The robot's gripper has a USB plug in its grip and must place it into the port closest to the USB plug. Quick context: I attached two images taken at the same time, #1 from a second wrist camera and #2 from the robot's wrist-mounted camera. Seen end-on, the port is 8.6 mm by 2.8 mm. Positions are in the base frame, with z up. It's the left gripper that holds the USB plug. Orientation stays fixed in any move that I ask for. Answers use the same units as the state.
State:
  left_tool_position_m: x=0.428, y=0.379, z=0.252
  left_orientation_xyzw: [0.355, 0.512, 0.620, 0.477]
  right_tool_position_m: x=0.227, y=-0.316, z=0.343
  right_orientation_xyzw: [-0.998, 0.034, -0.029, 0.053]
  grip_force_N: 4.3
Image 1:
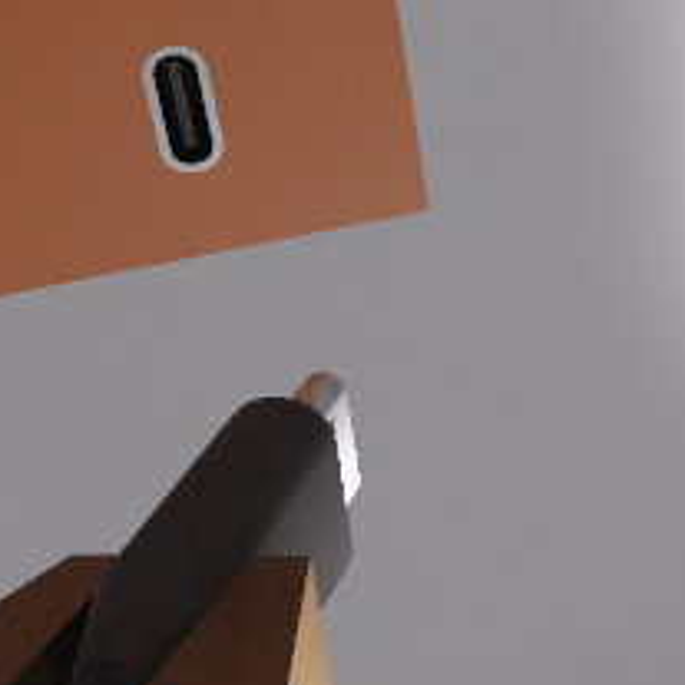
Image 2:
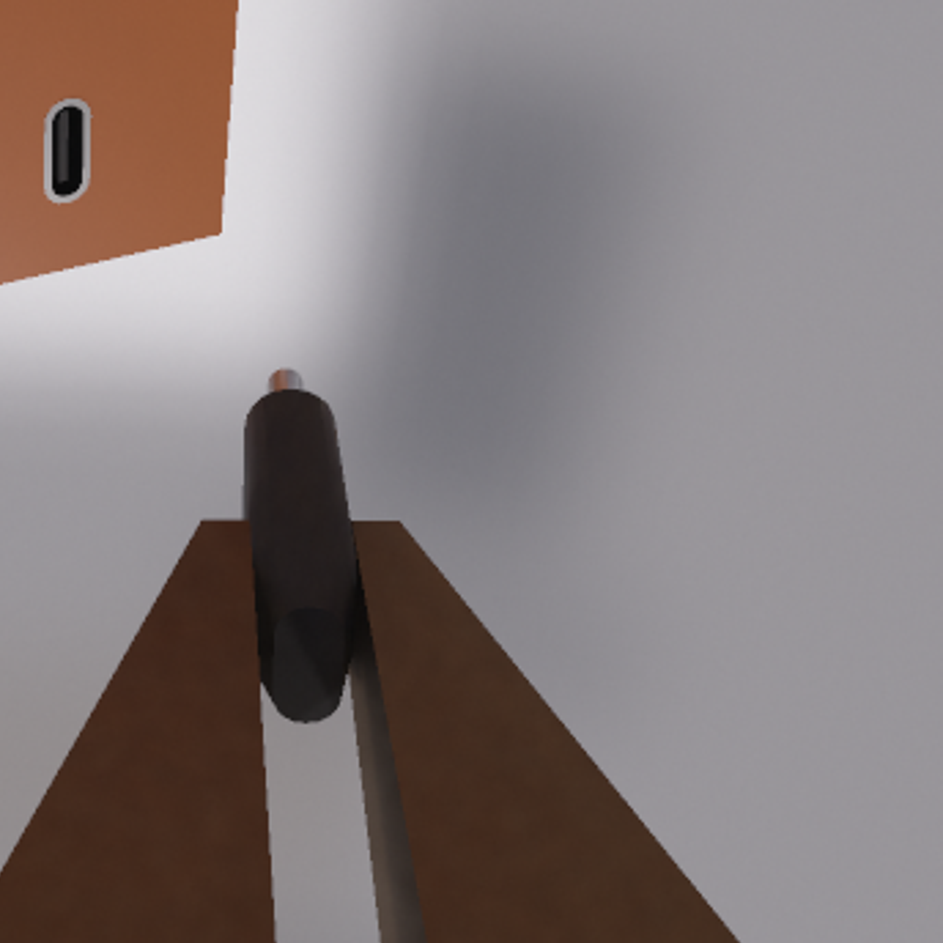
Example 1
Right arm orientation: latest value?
[-0.998, 0.034, -0.029, 0.053]
